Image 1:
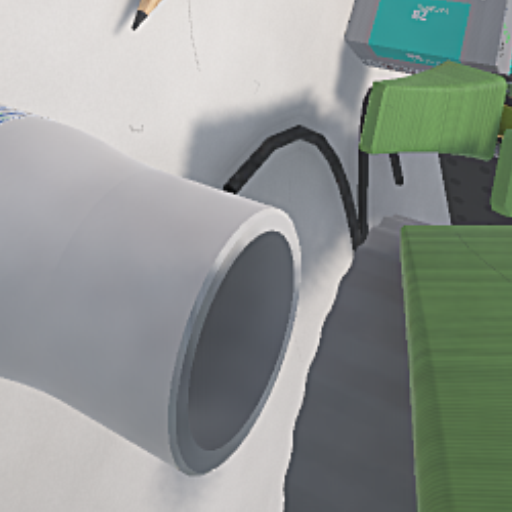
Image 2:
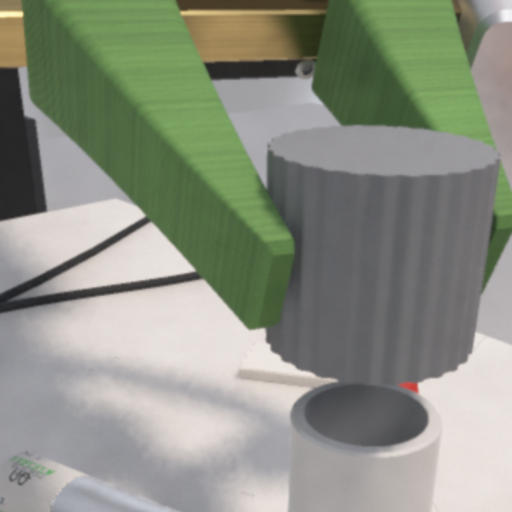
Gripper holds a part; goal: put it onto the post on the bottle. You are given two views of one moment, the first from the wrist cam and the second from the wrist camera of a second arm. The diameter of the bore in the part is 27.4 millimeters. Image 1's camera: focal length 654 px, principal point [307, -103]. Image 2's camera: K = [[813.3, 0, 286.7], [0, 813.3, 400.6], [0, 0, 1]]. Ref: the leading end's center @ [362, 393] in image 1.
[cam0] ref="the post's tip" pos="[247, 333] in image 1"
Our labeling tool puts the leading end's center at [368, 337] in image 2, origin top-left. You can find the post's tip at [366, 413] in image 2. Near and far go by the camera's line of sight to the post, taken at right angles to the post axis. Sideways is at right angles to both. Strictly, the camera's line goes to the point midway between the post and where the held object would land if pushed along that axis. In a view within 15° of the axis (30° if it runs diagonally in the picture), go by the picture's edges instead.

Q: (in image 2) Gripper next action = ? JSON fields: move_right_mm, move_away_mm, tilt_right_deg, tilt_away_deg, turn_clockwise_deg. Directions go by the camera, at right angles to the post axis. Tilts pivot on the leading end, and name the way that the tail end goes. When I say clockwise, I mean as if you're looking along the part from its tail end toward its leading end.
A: {"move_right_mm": 0.6, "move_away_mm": -0.4, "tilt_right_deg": 0, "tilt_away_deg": 0, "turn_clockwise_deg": 0}
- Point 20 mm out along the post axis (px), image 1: [423, 411]
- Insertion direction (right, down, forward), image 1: [-0.88, -0.06, 0.47]
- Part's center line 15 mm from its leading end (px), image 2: [375, 246]
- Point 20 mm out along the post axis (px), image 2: [374, 302]
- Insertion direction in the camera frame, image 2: [-0.02, 0.87, 0.48]
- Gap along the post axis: 13.9 mm
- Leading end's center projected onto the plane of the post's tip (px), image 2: [362, 412]
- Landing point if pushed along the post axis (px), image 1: [244, 340]
